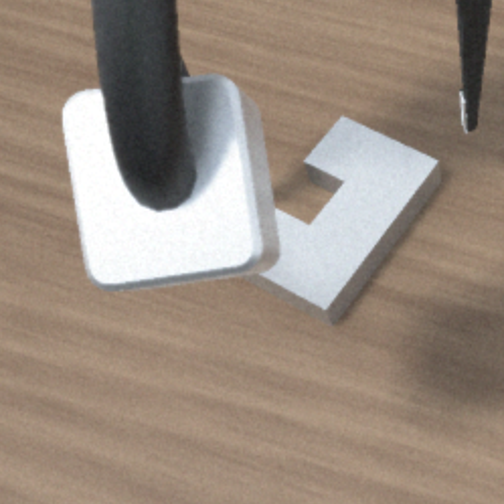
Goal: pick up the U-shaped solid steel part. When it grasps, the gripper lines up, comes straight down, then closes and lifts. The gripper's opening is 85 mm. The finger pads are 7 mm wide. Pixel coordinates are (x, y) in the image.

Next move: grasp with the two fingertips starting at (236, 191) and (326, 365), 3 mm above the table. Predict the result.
It slips out as the fingers close.
